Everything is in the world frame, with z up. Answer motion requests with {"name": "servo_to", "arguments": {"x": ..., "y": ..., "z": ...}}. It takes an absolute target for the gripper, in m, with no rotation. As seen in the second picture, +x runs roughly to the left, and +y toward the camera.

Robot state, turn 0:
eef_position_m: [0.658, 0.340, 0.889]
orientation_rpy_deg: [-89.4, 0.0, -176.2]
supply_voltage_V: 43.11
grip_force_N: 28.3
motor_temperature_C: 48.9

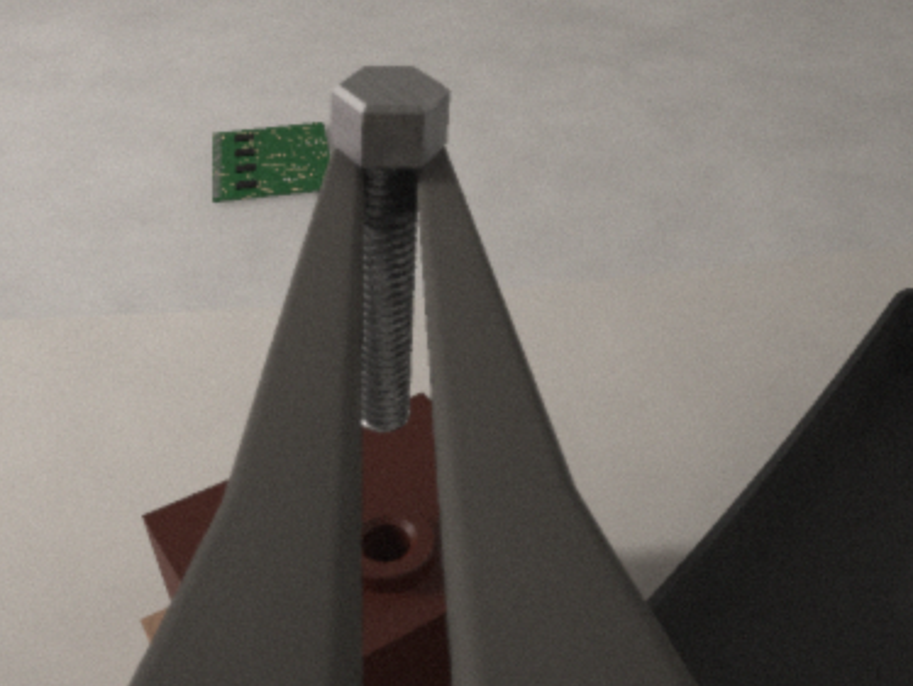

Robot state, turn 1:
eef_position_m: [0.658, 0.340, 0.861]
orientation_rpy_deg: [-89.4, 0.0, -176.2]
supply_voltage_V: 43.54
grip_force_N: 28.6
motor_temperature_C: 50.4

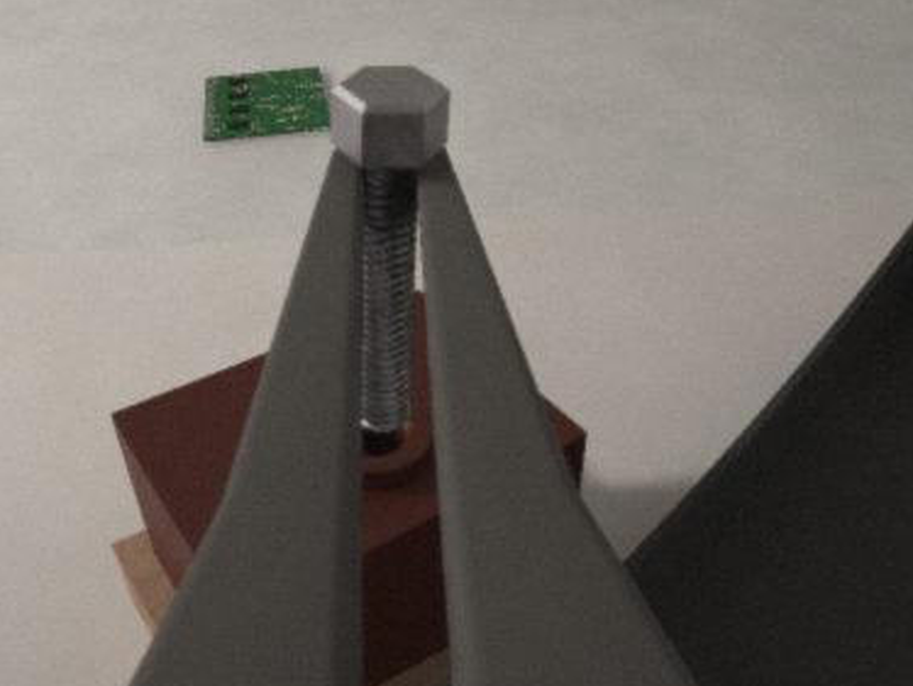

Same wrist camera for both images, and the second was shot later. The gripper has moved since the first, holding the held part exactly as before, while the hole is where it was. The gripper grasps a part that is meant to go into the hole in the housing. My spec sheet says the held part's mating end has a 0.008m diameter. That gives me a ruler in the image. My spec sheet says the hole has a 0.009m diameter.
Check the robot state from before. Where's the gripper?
[0.658, 0.340, 0.861]

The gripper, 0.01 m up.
{"name": "servo_to", "arguments": {"x": 0.658, "y": 0.340, "z": 0.871}}

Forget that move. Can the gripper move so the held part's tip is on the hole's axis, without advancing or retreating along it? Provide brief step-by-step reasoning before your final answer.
Now at [0.658, 0.340, 0.861]
Move by [0.002, -0.006, 0.000]
x: 0.658 + 0.002 = 0.660
y: 0.340 - 0.006 = 0.334
z: 0.861 + 0.000 = 0.861
So: {"name": "servo_to", "arguments": {"x": 0.660, "y": 0.334, "z": 0.861}}
